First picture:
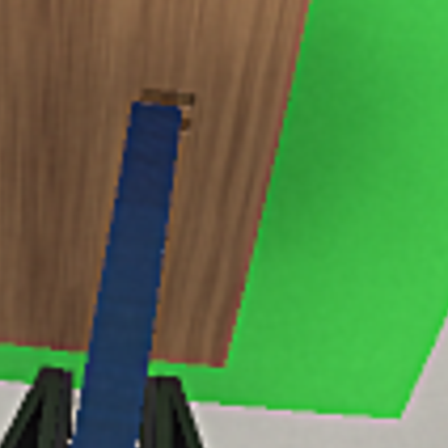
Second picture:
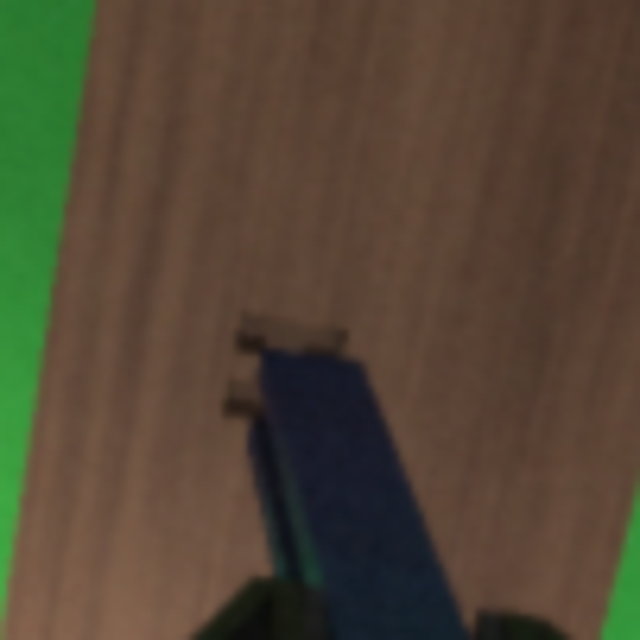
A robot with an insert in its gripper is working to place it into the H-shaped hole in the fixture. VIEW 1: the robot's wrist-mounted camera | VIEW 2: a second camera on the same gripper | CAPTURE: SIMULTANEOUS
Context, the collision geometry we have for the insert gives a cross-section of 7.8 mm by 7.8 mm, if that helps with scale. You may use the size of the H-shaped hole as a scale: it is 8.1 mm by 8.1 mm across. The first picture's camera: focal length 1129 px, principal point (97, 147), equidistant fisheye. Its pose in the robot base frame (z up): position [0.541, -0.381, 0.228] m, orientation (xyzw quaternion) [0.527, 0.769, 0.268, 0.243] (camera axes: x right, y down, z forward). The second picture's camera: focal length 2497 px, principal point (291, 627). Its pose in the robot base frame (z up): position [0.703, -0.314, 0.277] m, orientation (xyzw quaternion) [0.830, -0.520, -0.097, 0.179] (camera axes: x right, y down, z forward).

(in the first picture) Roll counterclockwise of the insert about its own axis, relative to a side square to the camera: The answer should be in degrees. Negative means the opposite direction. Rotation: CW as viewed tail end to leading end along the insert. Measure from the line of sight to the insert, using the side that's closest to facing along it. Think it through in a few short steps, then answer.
Across its leading end, its midline runs from (131, 119) to (180, 125)
Square to the camera, that would run from (131, 118) to (180, 126)
So it's rolled about 2° counterclockwise
So: +2
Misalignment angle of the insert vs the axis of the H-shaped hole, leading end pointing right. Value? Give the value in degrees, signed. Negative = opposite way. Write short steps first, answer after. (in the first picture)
Leading end at (155, 122)
50 mm back along its center line: (114, 389)
If it were straight, that would be at (133, 382)
The difference has a component of 19.1 px left
At about 7.91 px/mm, that's 19.1 / 7.91 = 2.4 mm
Its tail end leans asin(2.4 / 50) = 3° that way, so its leading end points right
So: +3
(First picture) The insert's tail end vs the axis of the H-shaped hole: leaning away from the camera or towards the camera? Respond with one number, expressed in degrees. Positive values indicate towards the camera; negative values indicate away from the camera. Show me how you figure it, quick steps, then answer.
If it were straight, the insert would be seen about 41° from end-on
It's seen about 43° from end-on
Its tail end leans 43 - 41 = 2° away from the camera, so its leading end points towards the camera
So: -2
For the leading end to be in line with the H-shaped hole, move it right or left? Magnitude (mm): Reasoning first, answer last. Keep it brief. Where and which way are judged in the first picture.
Leading end at (155, 122), H-shaped hole at (166, 111)
Gap along the axis ≈ 3.9 mm
Pushed straight in, it lands at (157, 106)
Its miss has a component of 9.8 px left
Scale that way ≈ 6.27 px/mm
Offset = 9.8 / 6.27 = 1.6 mm
So: 1.6 mm right
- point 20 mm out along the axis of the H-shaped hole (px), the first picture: (160, 199)
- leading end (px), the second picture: (304, 402)
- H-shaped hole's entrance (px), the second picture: (284, 373)
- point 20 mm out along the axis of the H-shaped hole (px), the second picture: (290, 459)
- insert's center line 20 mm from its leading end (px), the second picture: (327, 483)
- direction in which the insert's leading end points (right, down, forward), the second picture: [-0.08, -0.36, 0.93]
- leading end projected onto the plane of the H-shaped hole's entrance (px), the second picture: (302, 386)
